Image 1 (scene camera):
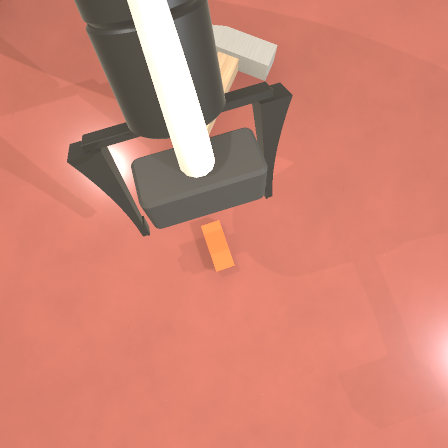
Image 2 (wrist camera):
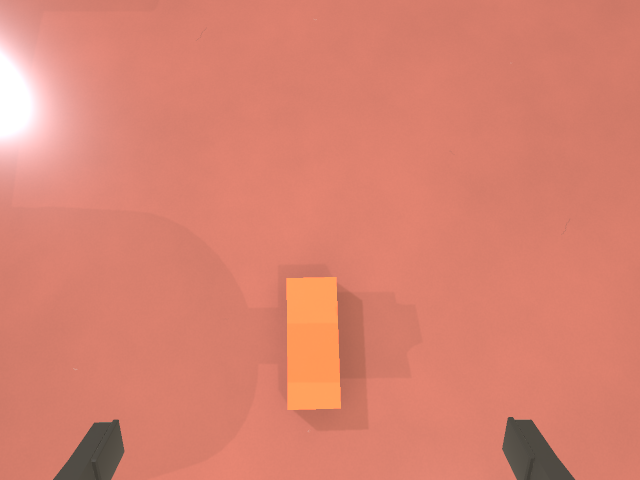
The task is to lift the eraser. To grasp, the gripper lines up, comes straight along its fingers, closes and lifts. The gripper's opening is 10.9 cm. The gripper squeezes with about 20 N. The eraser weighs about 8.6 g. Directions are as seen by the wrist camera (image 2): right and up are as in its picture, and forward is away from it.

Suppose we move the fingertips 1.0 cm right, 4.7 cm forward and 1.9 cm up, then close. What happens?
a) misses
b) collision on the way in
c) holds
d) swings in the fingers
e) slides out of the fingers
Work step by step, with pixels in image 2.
Open fingertips: (200, 335) and (483, 334)
Their height above the table: 1.2 cm
Way in: clear.
The fingers overlap it by 0.2 cm from their tips.
Width at the pads: 1.9 cm
Once gripped, the pads press on it head-on.
Weight: about 8.6 g
Center of mass: (312, 341)
The pads can hold that.
Answer: c

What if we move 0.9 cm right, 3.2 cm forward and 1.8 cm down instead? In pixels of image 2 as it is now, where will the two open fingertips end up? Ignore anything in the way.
(186, 450) and (495, 448)

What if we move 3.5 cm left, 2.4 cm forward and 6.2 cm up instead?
(45, 220) and (371, 220)
